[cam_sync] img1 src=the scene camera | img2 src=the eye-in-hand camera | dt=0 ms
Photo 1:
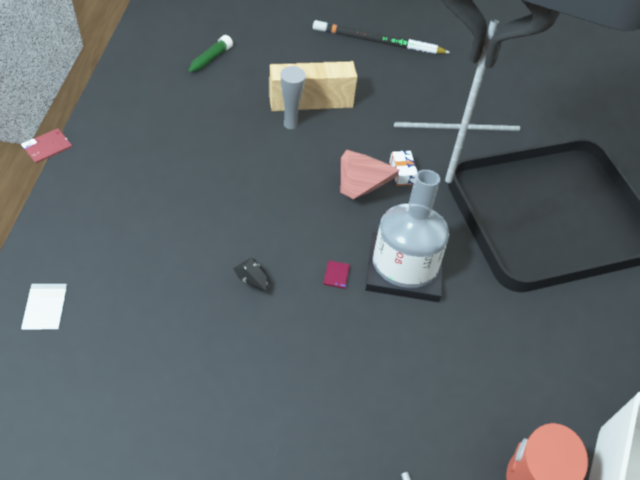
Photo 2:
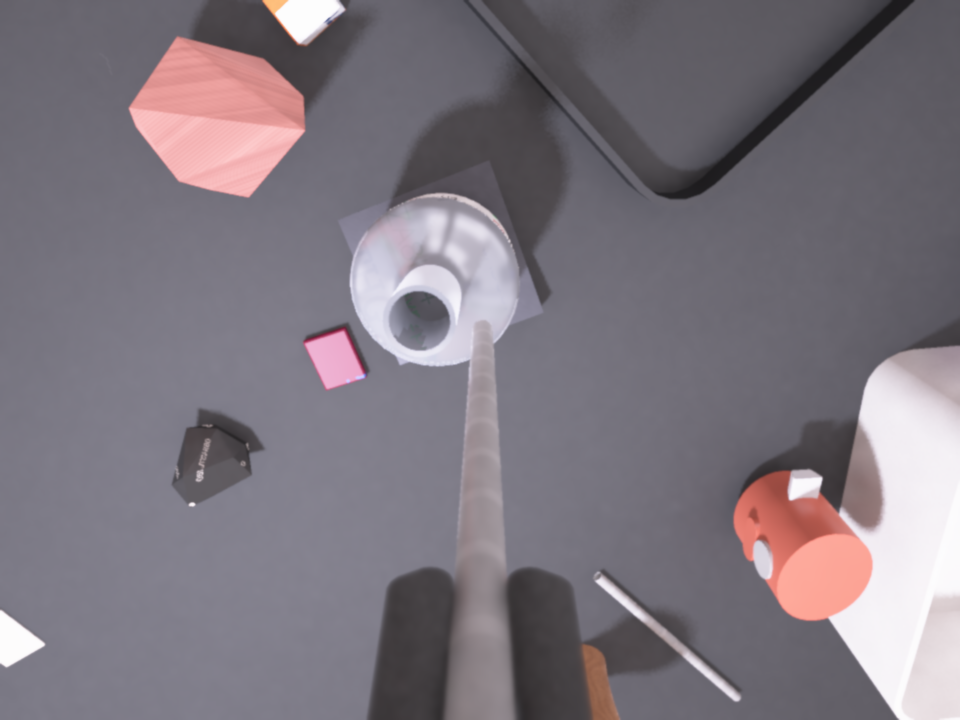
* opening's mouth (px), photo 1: [428, 177]
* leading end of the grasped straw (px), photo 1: [448, 180]
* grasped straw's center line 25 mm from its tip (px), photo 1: [457, 149]
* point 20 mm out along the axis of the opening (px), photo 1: [434, 153]
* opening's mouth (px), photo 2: [419, 321]
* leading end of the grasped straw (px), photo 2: [482, 329]
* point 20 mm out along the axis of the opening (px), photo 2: [409, 345]
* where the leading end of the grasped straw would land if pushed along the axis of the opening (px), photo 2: [482, 324]
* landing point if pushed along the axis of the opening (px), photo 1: [447, 185]
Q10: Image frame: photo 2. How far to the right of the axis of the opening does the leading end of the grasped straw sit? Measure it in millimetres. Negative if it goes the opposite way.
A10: 13.8
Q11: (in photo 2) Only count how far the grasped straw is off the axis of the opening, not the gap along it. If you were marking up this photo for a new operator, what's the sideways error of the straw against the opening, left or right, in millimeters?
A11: Right, 13.8 mm
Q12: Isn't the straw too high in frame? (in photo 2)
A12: No
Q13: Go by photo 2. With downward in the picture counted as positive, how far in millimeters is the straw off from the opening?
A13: +0.7 mm
